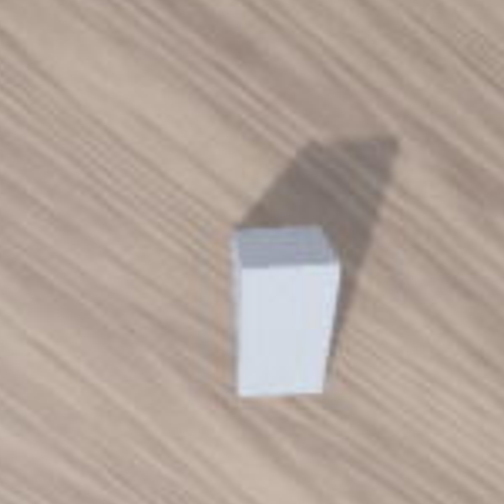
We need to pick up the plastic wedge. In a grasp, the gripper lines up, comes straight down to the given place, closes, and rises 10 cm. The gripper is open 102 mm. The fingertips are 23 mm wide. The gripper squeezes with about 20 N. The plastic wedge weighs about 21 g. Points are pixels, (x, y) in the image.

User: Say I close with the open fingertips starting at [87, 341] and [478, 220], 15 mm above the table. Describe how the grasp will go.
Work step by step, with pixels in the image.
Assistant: Way in: clear.
The fingers overlap it by 25 mm from their tips.
Width at the pads: 27 mm
Once gripped, the pads press on it head-on.
Weight: about 21 g
Center of mass: [281, 302], 8 mm horizontally from the middle of where it's gripped
The pads can hold that.
Answer: It's held firmly, and lifts cleanly.
